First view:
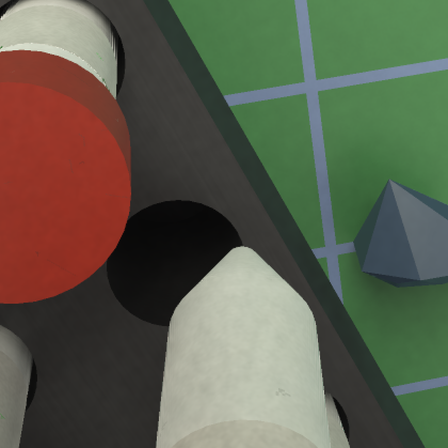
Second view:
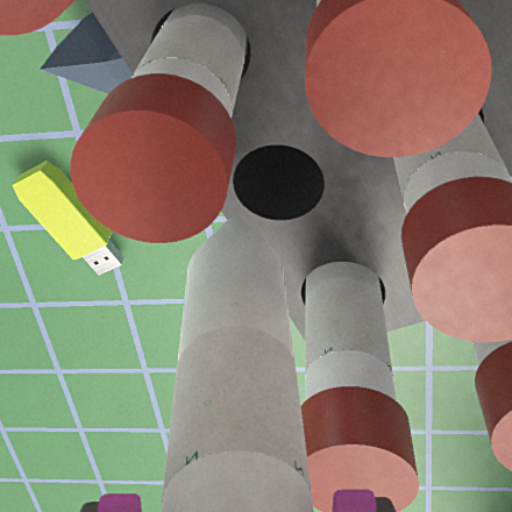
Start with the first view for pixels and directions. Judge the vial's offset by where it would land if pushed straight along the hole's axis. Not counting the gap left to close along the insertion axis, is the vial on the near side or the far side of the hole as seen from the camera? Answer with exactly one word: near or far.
near
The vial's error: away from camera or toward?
Toward the camera.
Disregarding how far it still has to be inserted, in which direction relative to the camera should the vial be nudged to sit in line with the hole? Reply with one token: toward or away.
away
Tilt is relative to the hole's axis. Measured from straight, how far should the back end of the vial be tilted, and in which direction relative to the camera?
5°, toward the camera
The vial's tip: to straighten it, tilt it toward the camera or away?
Away, by 5°.
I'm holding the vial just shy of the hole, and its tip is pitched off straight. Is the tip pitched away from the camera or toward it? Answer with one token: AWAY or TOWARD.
TOWARD
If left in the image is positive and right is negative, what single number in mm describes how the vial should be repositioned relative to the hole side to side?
+11.0 mm
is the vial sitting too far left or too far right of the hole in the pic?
too far right
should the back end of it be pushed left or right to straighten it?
right
